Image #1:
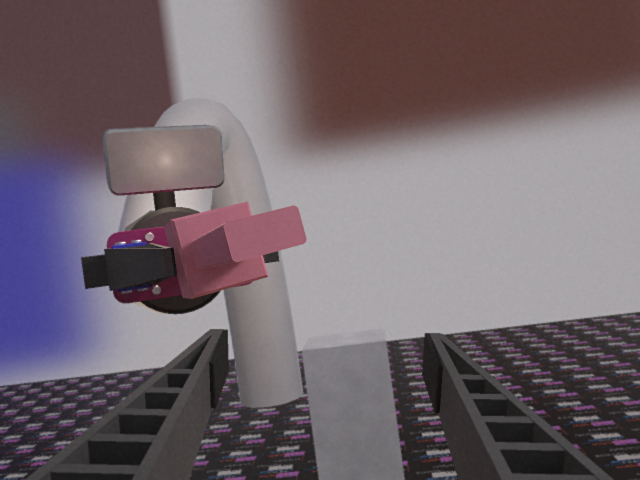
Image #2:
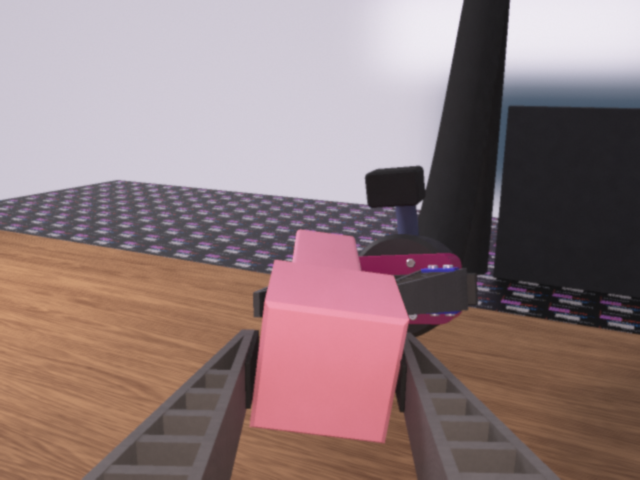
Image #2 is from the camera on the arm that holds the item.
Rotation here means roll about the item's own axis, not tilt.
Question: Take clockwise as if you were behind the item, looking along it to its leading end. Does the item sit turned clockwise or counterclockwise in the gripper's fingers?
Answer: Clockwise

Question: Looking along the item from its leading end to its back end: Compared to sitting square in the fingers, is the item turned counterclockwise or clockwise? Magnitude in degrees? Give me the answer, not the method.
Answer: Counterclockwise, 7°

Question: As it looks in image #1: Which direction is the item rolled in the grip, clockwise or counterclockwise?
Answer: Counterclockwise

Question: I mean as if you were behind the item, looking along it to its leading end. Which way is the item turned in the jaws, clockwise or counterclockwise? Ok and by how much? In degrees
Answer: Clockwise, 7°
